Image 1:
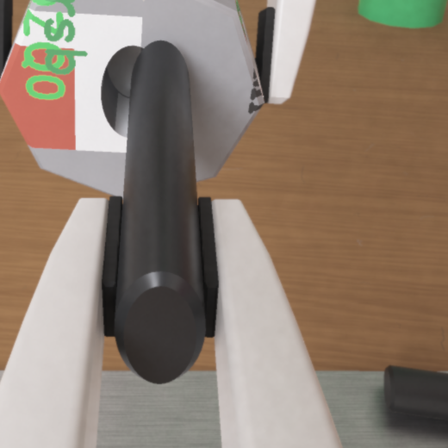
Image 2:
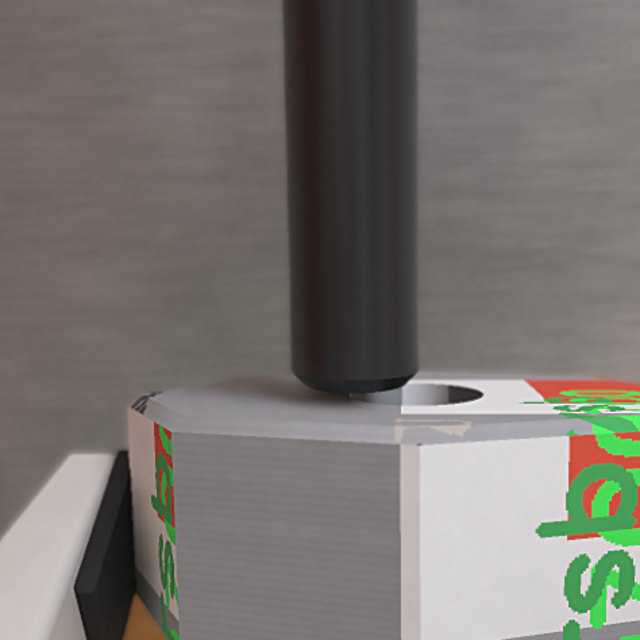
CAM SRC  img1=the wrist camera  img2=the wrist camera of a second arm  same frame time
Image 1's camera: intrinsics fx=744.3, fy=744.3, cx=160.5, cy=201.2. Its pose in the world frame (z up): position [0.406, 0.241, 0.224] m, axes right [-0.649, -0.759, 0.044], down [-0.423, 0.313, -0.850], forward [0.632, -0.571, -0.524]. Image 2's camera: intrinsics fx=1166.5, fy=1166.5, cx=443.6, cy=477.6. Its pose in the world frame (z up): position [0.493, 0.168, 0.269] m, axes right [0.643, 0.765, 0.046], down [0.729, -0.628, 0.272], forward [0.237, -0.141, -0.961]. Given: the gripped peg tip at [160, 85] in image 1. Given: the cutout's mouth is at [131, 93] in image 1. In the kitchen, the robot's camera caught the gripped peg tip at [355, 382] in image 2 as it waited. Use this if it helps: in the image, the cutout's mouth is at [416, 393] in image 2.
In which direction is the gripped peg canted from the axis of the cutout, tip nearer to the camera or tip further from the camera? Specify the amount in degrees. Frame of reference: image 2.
Further, 1°

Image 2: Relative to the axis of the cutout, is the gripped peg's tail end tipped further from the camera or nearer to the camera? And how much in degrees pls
Nearer, 1°

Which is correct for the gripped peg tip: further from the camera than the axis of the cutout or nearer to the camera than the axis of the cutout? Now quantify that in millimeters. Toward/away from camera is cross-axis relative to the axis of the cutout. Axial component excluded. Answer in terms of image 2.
Nearer, 2.7 mm

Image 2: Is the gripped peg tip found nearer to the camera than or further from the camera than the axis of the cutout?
Nearer

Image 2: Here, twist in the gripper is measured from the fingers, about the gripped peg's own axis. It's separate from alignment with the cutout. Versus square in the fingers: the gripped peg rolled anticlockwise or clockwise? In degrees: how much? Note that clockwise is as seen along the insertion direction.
0°

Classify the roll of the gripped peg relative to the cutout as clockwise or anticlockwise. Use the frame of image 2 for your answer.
Anticlockwise

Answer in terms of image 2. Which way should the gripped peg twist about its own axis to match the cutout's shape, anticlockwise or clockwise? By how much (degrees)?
Clockwise, 3°

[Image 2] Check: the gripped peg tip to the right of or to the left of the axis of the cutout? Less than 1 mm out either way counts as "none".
Left

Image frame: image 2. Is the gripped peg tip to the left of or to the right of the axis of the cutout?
Left
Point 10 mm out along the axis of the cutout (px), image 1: [129, 120]
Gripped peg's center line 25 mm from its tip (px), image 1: [160, 157]
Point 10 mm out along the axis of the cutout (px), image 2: [416, 281]
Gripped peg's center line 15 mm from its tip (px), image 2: [353, 206]
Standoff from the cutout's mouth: 1.3 mm
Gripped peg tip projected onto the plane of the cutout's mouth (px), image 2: [355, 397]
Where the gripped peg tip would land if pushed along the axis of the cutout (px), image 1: [160, 82]
